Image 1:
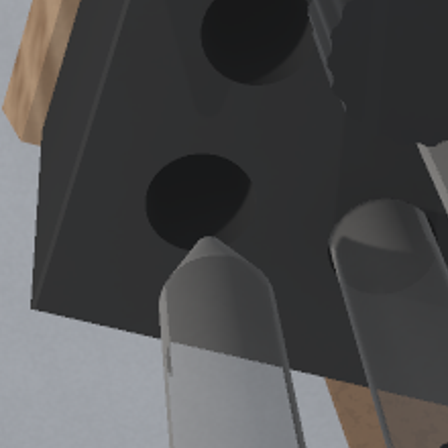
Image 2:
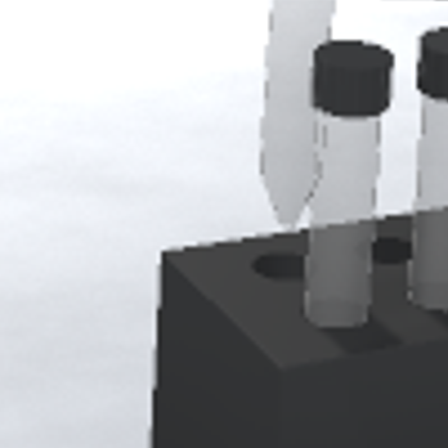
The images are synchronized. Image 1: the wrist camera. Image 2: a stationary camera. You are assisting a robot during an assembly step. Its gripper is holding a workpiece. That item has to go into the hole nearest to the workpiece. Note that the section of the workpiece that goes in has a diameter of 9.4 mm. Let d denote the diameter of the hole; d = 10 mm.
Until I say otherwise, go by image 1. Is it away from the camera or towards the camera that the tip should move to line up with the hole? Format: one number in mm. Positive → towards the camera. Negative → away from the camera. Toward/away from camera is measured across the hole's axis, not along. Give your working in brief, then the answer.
Image 1: tip at (209, 248), hole at (200, 203)
Image 2: tip at (287, 224), hole at (284, 266)
Let g be the gap along the axis, d the offset away from image 1's camera, and s the offset to the right in image 1
s ≈ 0.2 mm
In image 1 it looks 3.9 mm out along the axis: 0.51 g + 0.86 d = 3.9
In image 2 it looks 6.3 mm out along the axis: 0.91 g - 0.32 d - 0.26 s = 6.3
Solving: g = 7.1 mm, d = 0.3 mm
Final answer: 0.3
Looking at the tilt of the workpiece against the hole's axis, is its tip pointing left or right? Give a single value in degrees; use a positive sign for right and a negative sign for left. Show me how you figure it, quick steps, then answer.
Tip at (209, 248)
20 mm back along its center line: (230, 398)
If it were straight, that would be at (230, 398)
The difference has a component of 0.3 px left
At about 13.76 px/mm, that's 0.3 / 13.76 = 0.0 mm
Its tail end leans asin(0.0 / 20) = 0° that way
Final answer: 0
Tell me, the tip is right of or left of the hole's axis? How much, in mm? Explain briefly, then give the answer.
Tip at (209, 248), hole at (200, 203)
Gap along the axis ≈ 7.1 mm
Pushed straight in, it lands at (203, 205)
Its miss has a component of 2.0 px right
Scale that way ≈ 11.09 px/mm
Offset = 2.0 / 11.09 = 0.2 mm
Final answer: 0.2 mm right
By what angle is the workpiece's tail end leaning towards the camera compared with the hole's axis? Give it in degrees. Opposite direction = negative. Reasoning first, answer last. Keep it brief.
If it were straight, the workpiece would be seen about 33° from end-on
It's seen about 32° from end-on
Its tail end leans 33 - 32 = 1° towards the camera, so its tip points away from the camera
Final answer: 1
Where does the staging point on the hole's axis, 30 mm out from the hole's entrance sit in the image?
(231, 422)
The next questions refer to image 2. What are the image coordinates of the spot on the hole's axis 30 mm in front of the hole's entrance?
(296, 81)
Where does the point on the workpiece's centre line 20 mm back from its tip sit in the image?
(295, 100)
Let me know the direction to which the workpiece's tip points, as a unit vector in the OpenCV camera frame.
[-0.08, 0.97, 0.24]
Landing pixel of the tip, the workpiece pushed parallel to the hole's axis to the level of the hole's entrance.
(284, 267)
